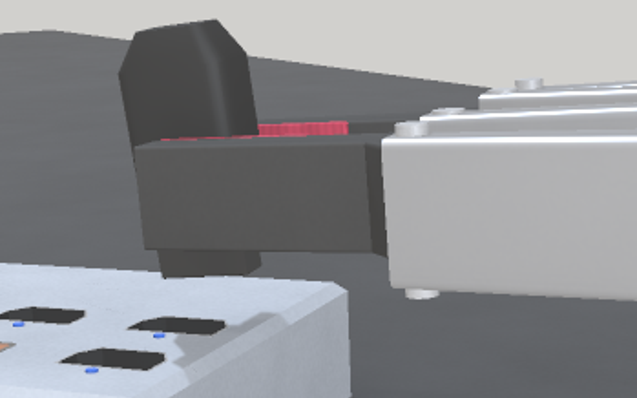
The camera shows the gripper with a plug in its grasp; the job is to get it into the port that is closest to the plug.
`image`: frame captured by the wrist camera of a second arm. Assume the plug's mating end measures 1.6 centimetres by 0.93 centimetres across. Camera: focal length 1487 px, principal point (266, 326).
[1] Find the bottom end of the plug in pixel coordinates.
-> (216, 270)
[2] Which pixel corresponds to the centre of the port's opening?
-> (181, 325)
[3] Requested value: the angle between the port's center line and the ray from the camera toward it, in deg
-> 76
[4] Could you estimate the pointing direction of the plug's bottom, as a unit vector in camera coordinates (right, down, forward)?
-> [0.15, 0.96, 0.25]
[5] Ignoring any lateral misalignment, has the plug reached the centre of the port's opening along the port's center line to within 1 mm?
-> No
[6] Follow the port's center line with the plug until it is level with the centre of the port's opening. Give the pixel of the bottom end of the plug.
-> (220, 328)
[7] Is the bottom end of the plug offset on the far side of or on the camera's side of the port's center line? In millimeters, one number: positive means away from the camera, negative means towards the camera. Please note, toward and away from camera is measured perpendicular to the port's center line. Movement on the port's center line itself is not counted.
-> -3
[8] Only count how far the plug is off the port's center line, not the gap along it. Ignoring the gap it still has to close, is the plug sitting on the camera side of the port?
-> Yes
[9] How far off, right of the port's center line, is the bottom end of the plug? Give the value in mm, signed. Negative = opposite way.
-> 7
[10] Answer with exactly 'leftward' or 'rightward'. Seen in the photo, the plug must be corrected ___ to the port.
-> leftward
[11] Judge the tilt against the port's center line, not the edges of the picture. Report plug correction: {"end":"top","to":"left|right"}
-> {"end":"top","to":"right"}
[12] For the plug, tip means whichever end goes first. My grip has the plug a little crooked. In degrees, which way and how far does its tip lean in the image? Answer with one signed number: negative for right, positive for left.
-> -6°
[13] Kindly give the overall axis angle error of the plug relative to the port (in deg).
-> 6
